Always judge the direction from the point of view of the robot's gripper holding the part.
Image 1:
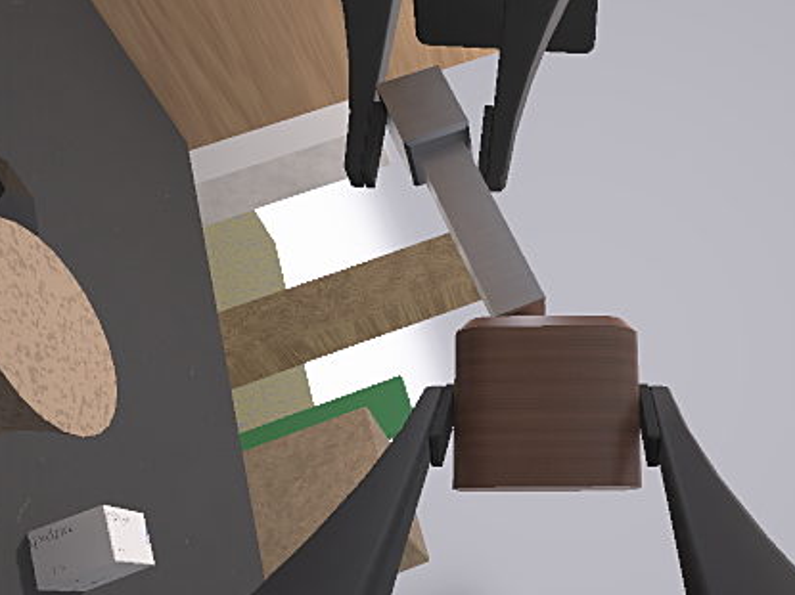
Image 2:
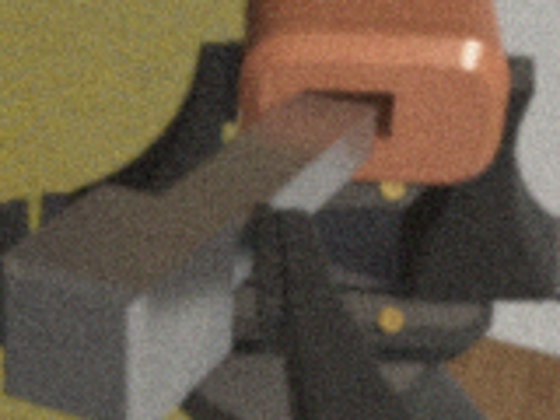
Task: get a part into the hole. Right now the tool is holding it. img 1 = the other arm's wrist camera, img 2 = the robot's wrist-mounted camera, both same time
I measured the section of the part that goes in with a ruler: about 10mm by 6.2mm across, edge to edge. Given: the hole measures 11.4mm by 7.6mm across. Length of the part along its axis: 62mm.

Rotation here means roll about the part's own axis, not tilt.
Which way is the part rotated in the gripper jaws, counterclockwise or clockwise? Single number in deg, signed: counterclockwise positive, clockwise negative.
0
